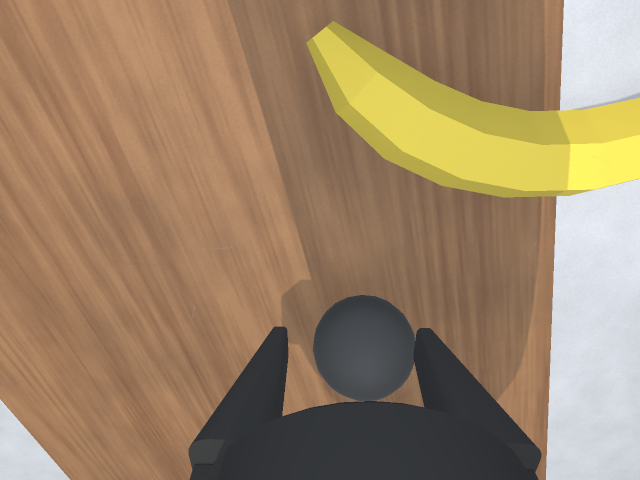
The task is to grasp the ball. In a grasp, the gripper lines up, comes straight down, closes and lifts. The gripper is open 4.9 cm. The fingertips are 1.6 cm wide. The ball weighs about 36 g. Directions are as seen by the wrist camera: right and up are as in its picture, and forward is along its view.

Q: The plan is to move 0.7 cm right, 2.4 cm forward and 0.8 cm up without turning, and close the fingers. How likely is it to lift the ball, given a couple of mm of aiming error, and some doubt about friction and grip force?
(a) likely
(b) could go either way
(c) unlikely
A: c
